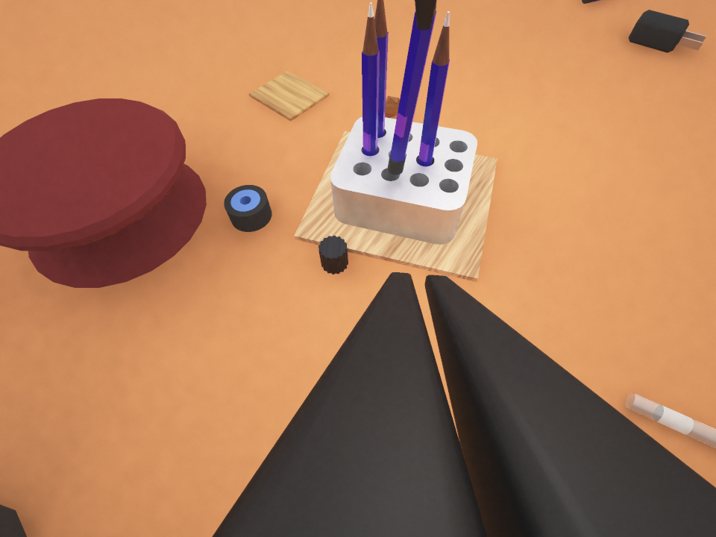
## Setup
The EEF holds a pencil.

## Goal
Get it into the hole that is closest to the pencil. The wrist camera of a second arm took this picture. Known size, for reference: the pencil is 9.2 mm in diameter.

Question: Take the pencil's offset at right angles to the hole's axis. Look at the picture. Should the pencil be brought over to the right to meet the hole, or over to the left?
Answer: left
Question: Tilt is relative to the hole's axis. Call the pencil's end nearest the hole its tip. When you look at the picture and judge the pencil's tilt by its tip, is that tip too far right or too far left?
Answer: The tip is too far left.
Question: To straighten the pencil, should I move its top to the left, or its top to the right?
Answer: Top to the left
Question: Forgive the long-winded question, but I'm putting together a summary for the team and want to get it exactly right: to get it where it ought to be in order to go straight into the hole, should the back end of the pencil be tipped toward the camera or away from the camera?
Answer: Away
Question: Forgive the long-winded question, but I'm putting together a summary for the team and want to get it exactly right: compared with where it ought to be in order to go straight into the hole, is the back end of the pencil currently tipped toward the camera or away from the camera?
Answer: Toward
